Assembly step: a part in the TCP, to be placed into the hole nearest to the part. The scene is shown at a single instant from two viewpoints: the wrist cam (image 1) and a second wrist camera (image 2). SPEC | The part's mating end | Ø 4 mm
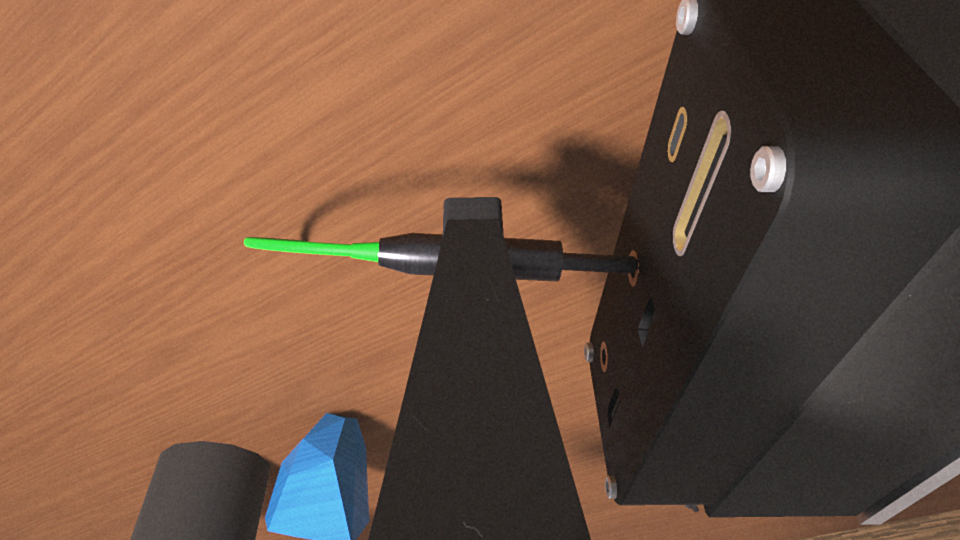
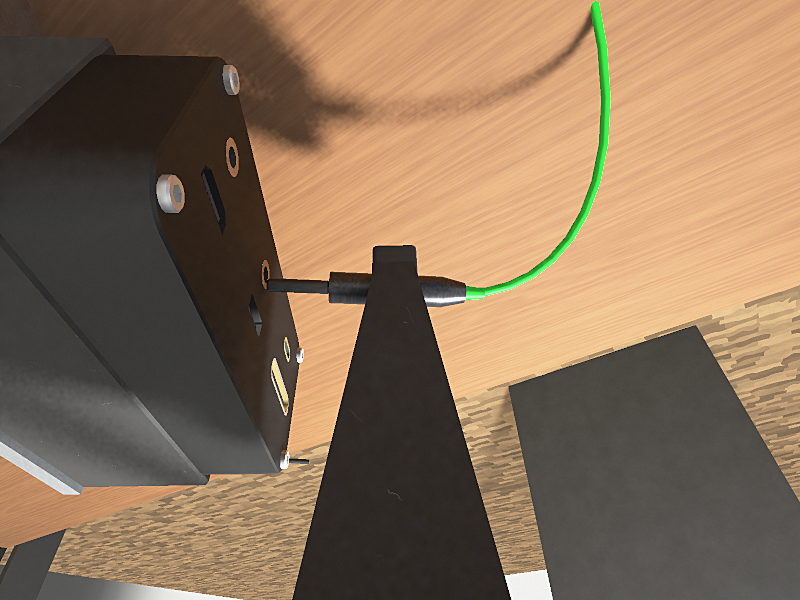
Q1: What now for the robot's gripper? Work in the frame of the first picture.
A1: Tilt the part's rear end 2.7° toward the bottom of the picture and 2.7° further from the camera, pivoting on its tip. Shift the part 0.7 mm toward the bottom of the picture and 3.0 mm further from the camera. Then push it straight in.
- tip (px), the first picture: x=635, y=265
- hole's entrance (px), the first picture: x=633, y=268
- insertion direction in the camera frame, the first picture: [1.00, 0.00, 0.03]
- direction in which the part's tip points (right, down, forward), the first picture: [1.00, 0.05, 0.08]
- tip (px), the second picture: x=267, y=284
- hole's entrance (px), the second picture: x=265, y=274
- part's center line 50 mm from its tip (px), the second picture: x=437, y=291
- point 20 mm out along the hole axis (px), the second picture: x=335, y=274
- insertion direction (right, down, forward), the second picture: [-1.00, 0.00, -0.04]
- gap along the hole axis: 0.2 mm
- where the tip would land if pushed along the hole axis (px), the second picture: x=266, y=284
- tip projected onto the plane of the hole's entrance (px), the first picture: x=636, y=265

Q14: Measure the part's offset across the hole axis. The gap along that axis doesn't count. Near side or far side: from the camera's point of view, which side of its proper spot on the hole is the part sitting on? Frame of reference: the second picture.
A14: Far side

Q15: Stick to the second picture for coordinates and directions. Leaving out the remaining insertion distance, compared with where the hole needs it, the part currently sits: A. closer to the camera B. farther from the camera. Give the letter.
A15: B
